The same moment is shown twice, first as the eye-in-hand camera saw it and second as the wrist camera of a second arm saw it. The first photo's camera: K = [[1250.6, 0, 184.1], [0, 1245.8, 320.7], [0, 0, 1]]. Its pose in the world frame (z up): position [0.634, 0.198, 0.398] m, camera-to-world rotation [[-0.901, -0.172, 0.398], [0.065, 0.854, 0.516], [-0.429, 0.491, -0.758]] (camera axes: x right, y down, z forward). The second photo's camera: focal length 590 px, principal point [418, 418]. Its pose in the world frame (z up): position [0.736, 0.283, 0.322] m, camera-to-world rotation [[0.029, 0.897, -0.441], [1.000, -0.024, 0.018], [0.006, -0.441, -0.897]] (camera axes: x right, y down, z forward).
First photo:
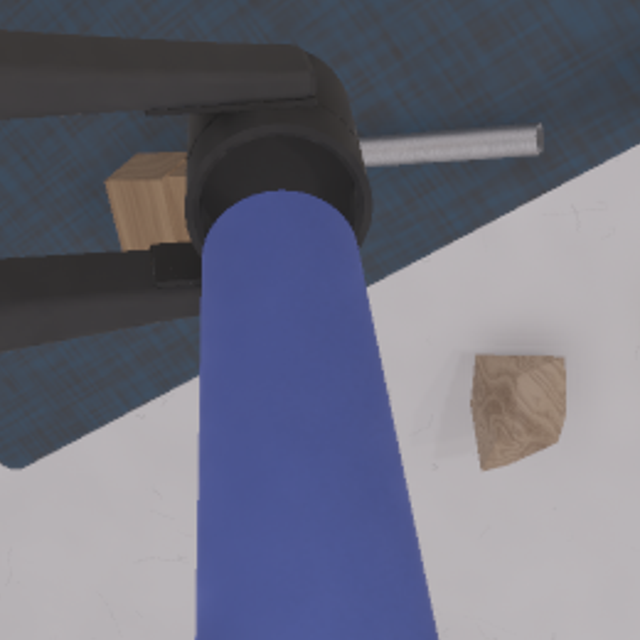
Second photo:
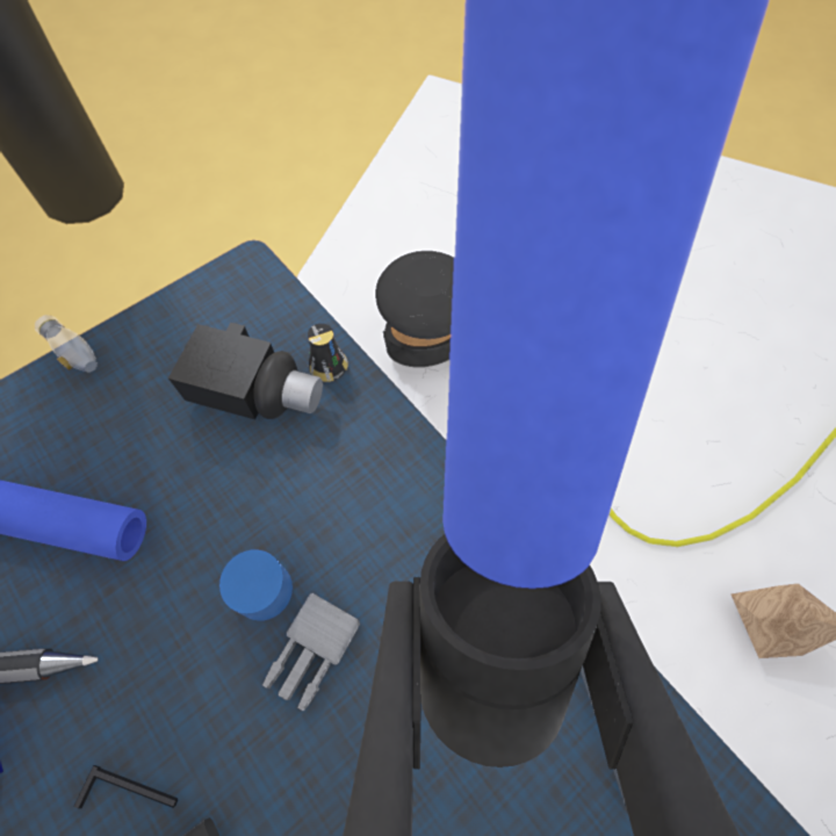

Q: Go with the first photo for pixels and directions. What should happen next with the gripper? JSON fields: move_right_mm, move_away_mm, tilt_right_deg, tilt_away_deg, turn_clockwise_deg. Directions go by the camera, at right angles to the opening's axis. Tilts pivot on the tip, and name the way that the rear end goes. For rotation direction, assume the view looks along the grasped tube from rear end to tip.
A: {"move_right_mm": 0.5, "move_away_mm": 0.0, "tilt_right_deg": 0, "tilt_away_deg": 0, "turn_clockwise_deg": 0}
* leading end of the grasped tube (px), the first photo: [280, 261]
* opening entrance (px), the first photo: [278, 211]
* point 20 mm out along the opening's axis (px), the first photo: [283, 263]
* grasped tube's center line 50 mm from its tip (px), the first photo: [296, 434]
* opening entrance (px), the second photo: [509, 583]
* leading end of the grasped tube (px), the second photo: [520, 521]
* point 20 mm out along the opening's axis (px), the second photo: [520, 515]
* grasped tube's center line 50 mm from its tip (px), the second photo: [567, 247]
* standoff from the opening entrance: 19.2 mm
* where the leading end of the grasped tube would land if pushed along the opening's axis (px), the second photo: [509, 586]
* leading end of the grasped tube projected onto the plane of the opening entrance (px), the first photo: [275, 211]
